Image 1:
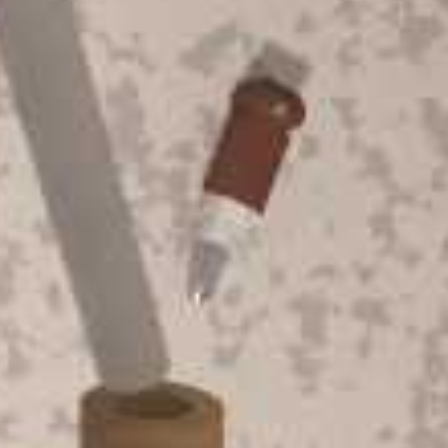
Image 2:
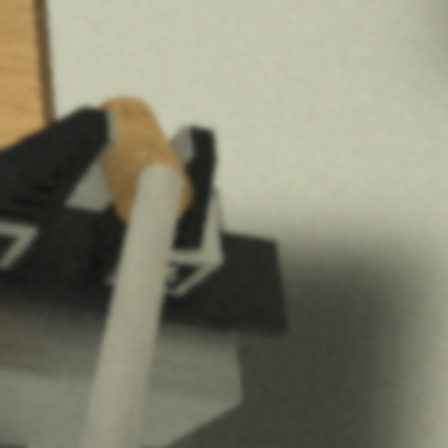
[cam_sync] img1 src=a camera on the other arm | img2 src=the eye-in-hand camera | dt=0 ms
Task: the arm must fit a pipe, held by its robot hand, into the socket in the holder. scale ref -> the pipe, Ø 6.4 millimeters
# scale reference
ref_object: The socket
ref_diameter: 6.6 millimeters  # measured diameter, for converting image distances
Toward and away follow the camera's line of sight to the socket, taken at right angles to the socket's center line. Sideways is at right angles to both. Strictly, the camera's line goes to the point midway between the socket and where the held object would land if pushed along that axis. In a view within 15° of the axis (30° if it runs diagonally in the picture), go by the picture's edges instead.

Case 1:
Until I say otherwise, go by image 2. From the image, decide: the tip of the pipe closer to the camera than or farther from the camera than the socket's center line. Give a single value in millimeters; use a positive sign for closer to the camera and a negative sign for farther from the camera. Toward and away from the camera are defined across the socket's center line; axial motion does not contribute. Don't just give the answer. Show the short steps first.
Image 2: tip at (161, 179), socket at (153, 196)
Image 1: tip at (134, 367), socket at (151, 405)
Let g be the gap along the axis, d the offset away from image 2's camera, and s the offset to the right in image 2
s ≈ 2.2 mm
In image 2 it looks -1.9 mm out along the axis: 0.59 g + 0.81 d - 0.01 s = -1.9
In image 1 it looks 3.1 mm out along the axis: 0.93 g - 0.23 d + 0.28 s = 3.1
Solving: g = 1.8 mm, d = -3.6 mm
So: 3.6
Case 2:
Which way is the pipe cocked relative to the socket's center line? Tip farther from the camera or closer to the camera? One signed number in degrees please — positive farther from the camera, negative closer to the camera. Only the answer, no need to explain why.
-2
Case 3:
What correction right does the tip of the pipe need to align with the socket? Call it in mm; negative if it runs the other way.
-2.2
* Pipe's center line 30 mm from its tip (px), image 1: (46, 69)
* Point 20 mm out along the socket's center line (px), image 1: (154, 170)
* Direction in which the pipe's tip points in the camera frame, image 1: [0.30, 0.85, 0.43]
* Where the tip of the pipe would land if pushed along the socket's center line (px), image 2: (158, 173)
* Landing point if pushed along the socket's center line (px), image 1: (133, 387)
